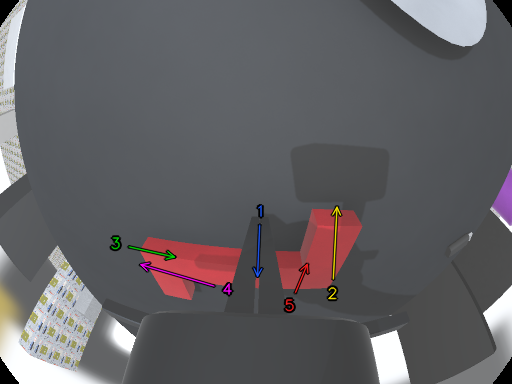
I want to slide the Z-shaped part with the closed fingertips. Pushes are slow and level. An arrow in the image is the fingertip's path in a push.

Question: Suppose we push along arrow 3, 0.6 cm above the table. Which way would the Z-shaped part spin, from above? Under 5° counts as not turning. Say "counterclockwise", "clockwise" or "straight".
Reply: straight

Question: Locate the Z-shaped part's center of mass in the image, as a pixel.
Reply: (237, 268)
